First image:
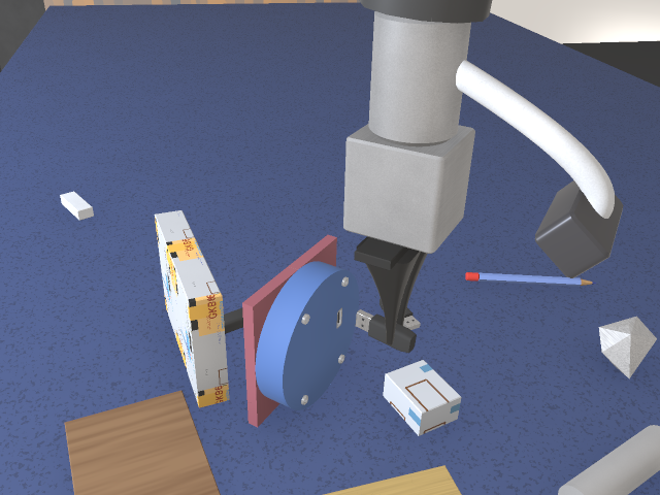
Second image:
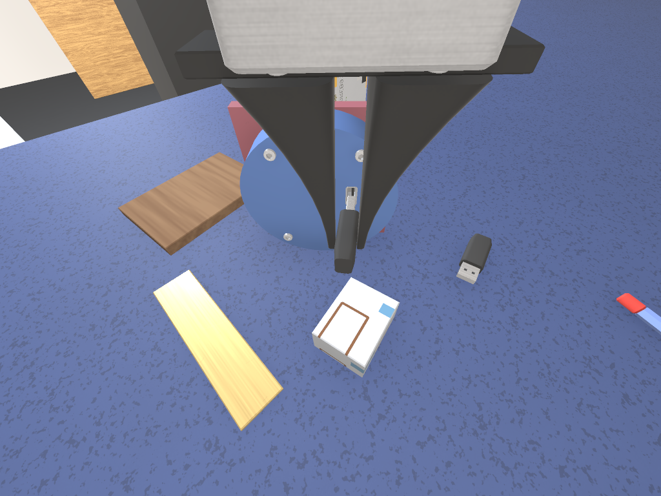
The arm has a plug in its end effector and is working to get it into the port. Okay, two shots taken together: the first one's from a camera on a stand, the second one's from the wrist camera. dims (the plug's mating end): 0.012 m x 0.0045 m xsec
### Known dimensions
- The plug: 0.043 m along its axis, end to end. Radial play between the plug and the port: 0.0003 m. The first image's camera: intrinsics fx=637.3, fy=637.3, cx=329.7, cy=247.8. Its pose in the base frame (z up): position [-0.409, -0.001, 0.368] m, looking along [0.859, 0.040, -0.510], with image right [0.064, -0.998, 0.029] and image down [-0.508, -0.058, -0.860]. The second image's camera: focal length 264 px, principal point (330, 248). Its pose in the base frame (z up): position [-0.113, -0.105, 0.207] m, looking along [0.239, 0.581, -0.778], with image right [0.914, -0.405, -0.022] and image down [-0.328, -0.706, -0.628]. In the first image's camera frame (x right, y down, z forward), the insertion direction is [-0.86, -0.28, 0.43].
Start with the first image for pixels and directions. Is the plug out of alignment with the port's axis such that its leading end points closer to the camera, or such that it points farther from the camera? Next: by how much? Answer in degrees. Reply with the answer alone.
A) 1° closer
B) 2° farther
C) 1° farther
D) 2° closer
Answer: B
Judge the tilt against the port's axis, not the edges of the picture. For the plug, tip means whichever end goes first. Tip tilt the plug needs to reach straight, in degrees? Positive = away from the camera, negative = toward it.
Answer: -2°
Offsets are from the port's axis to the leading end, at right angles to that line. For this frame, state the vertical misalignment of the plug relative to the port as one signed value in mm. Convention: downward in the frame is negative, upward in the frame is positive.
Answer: +4.7 mm
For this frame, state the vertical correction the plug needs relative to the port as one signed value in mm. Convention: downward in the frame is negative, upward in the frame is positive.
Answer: -4.7 mm
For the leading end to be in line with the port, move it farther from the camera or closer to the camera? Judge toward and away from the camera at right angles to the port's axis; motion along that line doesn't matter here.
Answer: farther
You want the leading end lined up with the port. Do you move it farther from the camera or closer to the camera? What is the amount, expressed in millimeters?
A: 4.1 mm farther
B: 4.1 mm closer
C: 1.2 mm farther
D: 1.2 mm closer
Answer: A
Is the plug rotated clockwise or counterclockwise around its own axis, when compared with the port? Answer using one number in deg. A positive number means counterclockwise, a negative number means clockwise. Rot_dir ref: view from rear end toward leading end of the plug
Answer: 0
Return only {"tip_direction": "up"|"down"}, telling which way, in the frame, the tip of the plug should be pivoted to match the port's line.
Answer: {"tip_direction": "down"}
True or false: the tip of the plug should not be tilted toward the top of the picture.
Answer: True
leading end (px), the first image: (357, 317)
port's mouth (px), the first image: (339, 318)
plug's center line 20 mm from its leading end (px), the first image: (382, 329)
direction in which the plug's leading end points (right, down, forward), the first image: [-0.81, -0.34, 0.47]
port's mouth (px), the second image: (351, 196)
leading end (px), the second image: (351, 203)
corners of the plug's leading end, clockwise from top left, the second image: (347, 195), (355, 196), (354, 211), (347, 210)
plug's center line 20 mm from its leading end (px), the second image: (348, 230)
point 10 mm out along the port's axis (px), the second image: (351, 207)
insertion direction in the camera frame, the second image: [0.05, -0.78, 0.63]
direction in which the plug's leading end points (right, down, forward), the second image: [0.14, -0.79, 0.59]
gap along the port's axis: 14.0 mm
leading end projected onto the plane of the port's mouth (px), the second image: (351, 188)
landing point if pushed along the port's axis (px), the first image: (339, 311)
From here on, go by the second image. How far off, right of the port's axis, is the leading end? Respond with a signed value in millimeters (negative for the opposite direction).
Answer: 0.1
